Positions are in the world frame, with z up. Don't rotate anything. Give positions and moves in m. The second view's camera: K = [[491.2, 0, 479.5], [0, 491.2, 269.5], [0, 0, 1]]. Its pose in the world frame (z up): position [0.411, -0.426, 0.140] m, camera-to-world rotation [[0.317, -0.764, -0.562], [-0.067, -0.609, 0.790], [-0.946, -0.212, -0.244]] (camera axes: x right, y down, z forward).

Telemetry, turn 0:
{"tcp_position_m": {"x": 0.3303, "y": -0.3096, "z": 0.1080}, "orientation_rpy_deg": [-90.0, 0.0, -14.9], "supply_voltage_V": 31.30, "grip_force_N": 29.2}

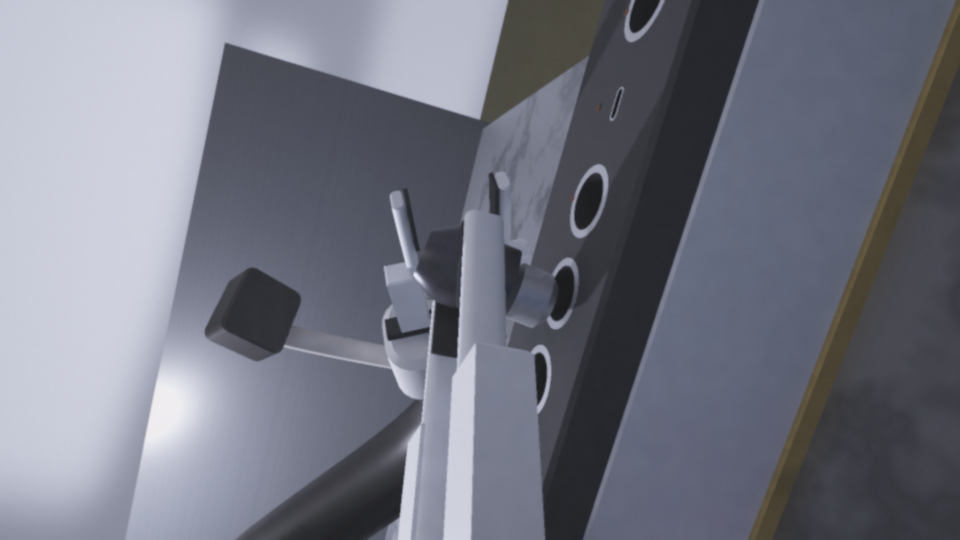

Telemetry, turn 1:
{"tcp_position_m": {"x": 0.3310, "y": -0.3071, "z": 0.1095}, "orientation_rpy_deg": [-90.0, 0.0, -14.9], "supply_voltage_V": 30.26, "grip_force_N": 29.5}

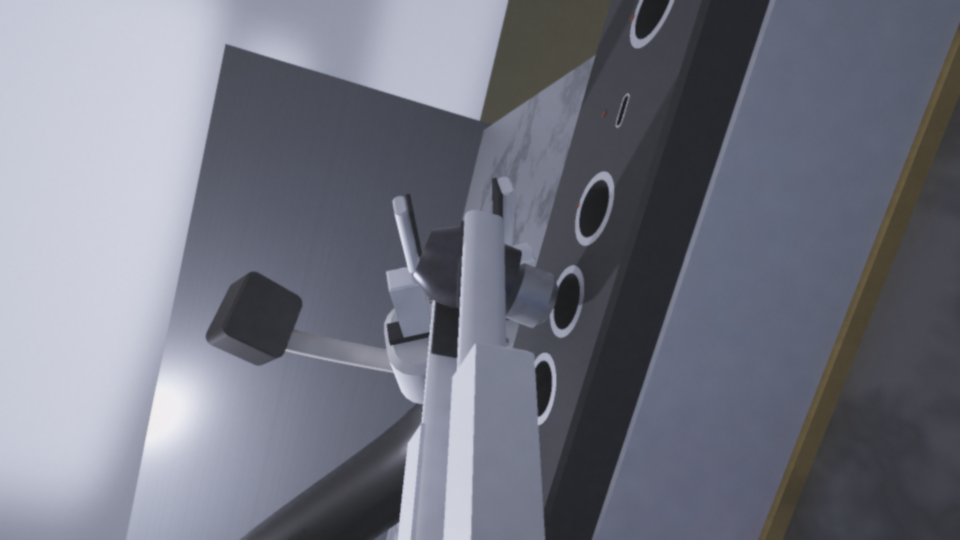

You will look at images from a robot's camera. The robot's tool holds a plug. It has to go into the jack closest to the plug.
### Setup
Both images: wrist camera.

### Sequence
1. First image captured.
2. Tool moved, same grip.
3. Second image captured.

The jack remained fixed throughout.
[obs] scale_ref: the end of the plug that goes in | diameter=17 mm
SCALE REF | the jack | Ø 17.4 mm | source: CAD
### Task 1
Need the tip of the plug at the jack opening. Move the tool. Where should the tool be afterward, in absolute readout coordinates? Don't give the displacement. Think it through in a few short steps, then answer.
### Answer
Now at {"x": 0.3310, "y": -0.3071, "z": 0.1095}
Move by {"x": 0.0009, "y": 0.0019, "z": -0.0055}
x: 0.3310 + 0.0009 = 0.3319
y: -0.3071 + 0.0019 = -0.3052
z: 0.1095 - 0.0055 = 0.1040
=> {"x": 0.3319, "y": -0.3052, "z": 0.1040}
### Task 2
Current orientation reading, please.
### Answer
[-90.0, 0.0, -14.9]
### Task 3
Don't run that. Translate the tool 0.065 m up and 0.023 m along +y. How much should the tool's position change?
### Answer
{"x": 0.0000, "y": 0.0230, "z": 0.0650}
